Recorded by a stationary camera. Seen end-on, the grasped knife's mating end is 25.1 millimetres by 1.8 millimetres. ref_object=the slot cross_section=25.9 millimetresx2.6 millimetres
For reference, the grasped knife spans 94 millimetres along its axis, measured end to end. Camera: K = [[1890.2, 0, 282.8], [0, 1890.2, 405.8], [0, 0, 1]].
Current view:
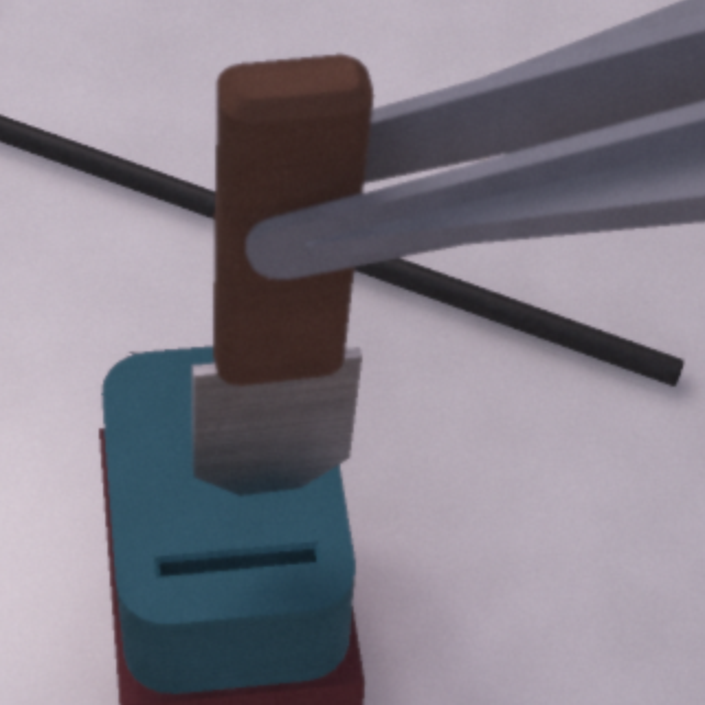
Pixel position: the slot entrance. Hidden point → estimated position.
[238, 560]
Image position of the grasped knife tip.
[269, 490]
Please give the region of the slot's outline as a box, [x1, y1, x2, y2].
[159, 545, 316, 574]
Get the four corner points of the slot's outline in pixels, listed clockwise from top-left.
[159, 560], [314, 545], [316, 559], [160, 574]
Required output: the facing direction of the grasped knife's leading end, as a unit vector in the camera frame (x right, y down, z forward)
[-0.04, 0.57, 0.82]
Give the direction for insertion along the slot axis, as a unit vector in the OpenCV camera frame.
[-0.02, 0.58, 0.81]
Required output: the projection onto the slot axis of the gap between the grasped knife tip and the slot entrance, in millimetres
10.9 mm
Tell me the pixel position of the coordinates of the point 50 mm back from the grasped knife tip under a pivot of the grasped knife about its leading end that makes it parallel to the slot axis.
[273, 296]
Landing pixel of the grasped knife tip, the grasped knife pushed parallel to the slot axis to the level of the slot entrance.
[269, 525]
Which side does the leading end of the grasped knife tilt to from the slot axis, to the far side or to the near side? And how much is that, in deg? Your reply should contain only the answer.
0°
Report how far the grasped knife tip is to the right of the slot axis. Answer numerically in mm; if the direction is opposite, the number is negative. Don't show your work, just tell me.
+5.1
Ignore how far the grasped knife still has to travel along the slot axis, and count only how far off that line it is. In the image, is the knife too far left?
No
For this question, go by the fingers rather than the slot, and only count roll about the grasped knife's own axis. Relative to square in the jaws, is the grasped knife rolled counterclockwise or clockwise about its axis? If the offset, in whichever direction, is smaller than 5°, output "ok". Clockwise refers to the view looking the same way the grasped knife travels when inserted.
counterclockwise
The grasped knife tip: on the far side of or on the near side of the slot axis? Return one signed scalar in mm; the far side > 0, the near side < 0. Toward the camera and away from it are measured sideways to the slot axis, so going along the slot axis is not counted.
+6.7
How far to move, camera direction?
6.7 mm toward the camera.
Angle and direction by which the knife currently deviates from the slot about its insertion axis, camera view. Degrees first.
3° counterclockwise
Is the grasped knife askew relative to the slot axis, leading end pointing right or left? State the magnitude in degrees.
left, 1°
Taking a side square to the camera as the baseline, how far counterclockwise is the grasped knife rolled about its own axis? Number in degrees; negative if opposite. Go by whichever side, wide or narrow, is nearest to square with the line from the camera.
+13
